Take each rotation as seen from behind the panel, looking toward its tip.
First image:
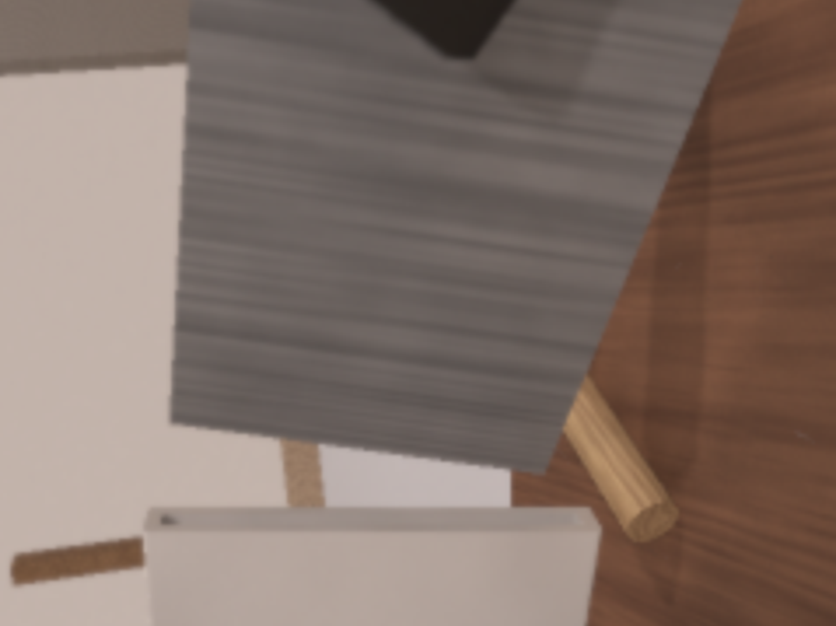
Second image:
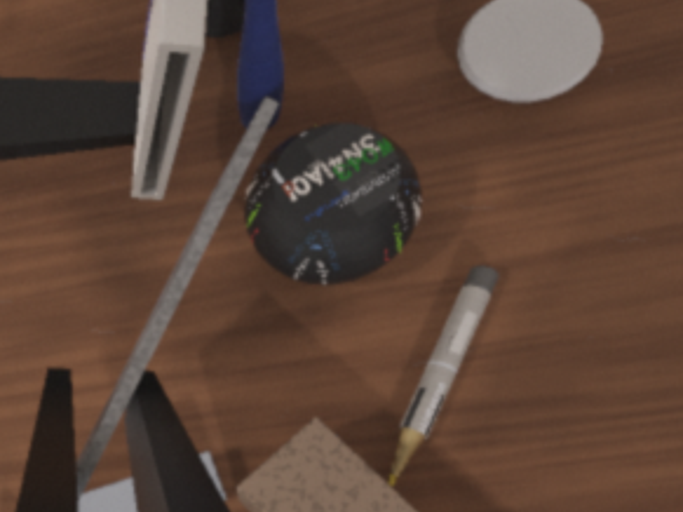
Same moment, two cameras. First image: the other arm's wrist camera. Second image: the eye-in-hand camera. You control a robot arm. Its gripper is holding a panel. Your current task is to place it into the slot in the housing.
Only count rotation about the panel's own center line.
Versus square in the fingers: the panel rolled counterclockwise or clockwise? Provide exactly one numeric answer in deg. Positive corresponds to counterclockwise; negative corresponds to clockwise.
2
